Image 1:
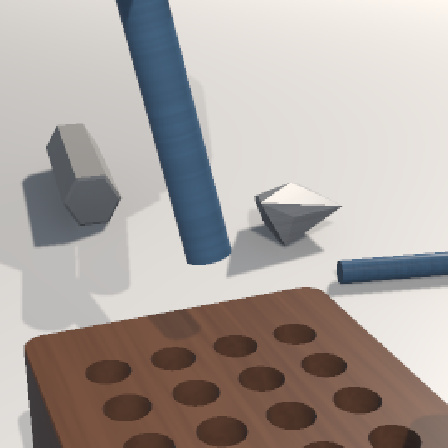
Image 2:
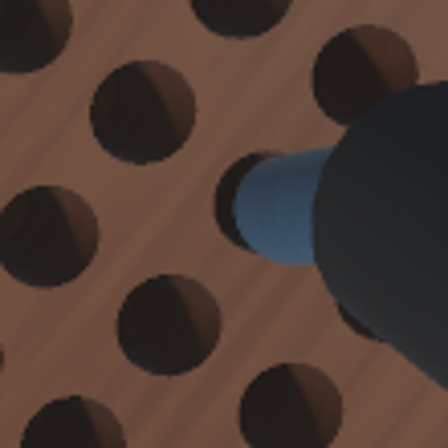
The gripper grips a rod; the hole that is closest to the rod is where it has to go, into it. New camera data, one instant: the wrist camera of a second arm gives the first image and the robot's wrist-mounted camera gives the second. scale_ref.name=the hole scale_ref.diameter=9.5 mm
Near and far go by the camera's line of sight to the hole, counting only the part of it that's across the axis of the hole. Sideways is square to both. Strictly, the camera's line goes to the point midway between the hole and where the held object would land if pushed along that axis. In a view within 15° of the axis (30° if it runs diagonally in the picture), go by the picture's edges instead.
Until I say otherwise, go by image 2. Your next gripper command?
Tilt the rod's rear end 10 degrees down in the image and 9 degrees away from the camera, pivoting on its tip. Shift the rod 3 mm up in the image and 1 mm toward the camera. Then slide it straight in.
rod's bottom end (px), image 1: (209, 255)
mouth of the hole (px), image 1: (196, 392)
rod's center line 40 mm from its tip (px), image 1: (152, 41)
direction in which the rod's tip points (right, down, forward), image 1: [0.24, 0.92, 0.33]
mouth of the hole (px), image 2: (143, 112)
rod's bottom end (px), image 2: (292, 209)
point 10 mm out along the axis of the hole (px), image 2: (187, 127)
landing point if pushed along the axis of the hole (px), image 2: (141, 150)
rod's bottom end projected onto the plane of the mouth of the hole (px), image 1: (211, 397)
